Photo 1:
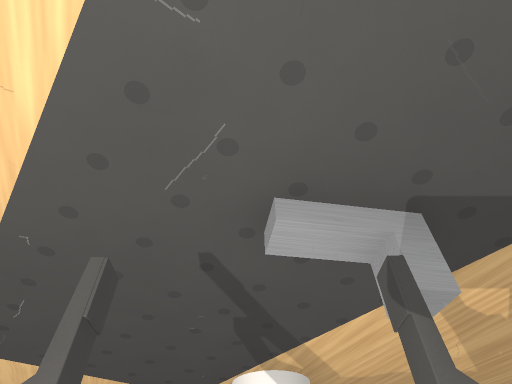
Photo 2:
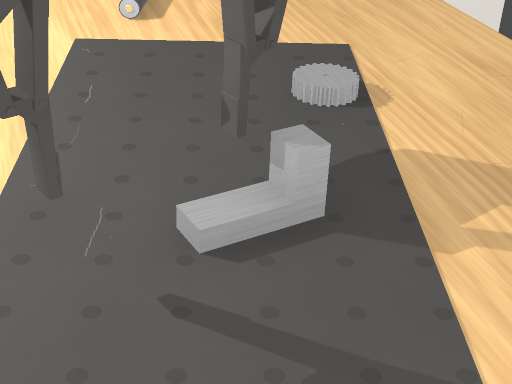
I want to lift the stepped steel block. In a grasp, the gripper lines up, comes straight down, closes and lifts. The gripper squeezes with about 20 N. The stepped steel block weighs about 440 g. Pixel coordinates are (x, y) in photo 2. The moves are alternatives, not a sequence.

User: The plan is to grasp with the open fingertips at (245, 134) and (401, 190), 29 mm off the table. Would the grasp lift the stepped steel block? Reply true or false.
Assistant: false

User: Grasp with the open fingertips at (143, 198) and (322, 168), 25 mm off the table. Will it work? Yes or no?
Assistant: Yes

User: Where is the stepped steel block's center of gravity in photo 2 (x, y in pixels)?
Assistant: (269, 193)

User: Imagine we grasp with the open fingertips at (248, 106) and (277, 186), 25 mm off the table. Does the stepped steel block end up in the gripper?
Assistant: No

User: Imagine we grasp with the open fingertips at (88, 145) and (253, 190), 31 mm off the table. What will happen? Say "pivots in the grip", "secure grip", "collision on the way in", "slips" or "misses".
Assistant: misses

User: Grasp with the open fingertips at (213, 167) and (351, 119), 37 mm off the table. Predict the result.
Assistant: It's held firmly, and lifts cleanly.

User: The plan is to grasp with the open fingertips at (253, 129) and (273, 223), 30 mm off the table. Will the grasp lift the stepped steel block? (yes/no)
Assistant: no

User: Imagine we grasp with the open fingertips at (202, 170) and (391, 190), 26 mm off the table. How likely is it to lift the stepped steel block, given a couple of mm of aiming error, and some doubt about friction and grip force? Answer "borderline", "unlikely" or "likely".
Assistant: borderline

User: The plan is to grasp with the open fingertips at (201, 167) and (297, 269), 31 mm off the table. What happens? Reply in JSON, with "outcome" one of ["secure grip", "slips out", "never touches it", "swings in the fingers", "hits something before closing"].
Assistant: {"outcome": "never touches it"}
